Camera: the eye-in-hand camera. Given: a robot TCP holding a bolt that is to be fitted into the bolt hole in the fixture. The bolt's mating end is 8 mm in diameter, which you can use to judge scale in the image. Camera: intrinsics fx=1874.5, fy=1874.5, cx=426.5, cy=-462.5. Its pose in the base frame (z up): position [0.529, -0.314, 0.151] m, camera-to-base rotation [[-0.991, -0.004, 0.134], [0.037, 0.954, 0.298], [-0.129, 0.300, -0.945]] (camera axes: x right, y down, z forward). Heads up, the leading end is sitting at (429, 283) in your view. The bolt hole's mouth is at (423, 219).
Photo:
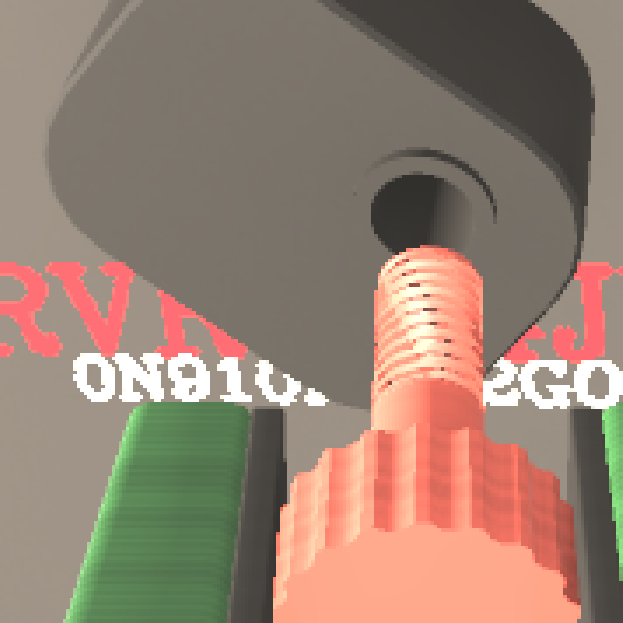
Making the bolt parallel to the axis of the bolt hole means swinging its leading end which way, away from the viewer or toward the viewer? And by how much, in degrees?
5° away
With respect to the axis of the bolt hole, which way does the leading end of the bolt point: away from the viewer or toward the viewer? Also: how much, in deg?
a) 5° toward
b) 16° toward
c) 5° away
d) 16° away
a
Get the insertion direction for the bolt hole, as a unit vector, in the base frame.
[0.00, 0.00, -1.00]
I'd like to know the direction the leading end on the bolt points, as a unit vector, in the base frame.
[0.12, -0.12, -0.99]
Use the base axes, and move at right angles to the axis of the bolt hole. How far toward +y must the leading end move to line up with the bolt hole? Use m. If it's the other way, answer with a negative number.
0.0057
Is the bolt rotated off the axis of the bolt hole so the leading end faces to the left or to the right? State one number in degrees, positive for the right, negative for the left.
-8
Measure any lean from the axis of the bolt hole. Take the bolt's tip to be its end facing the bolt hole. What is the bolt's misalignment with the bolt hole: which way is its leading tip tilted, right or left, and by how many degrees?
Left, 8 degrees
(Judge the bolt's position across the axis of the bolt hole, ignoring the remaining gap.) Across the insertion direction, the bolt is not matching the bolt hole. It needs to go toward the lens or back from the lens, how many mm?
Back from the lens, 6.1 mm.
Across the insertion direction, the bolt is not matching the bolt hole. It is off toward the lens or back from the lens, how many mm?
Toward the lens, 6.1 mm.
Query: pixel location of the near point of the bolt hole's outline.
(431, 175)
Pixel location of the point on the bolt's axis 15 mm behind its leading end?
(428, 455)
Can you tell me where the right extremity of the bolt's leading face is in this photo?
(480, 289)
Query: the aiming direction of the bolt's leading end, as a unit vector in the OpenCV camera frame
[0.01, -0.41, 0.91]
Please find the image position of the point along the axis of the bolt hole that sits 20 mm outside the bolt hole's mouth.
(387, 394)
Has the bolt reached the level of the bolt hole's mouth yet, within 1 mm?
no
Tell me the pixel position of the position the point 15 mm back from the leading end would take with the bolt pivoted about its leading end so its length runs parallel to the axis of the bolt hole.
(401, 434)
